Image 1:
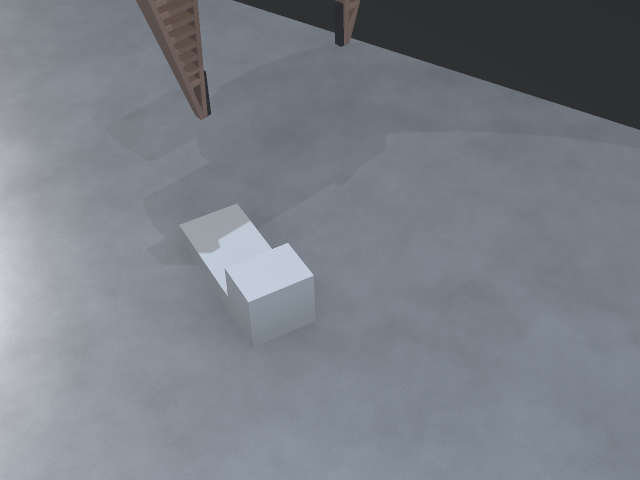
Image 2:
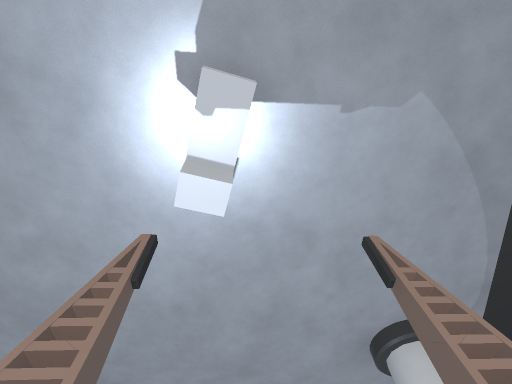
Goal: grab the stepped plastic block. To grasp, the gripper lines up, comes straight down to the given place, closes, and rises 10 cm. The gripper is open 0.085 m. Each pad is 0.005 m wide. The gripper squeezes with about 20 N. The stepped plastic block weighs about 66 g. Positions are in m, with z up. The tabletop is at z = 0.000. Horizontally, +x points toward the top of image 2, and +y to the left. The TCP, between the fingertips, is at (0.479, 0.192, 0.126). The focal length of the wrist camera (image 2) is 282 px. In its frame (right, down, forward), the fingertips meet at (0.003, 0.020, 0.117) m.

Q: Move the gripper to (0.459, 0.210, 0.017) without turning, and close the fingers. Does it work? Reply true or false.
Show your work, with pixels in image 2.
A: Open fingertips: (174, 174) and (282, 177)
Their height above the table: 0.017 m
Way in: clear.
The fingers overlap it by 0.018 m from their tips.
Width at the pads: 0.037 m
Once gripped, the pads press on it head-on.
Weight: about 66 g
Center of mass: (211, 156), 0.014 m horizontally from the middle of where it's gripped
The pads can hold that.
Answer: true
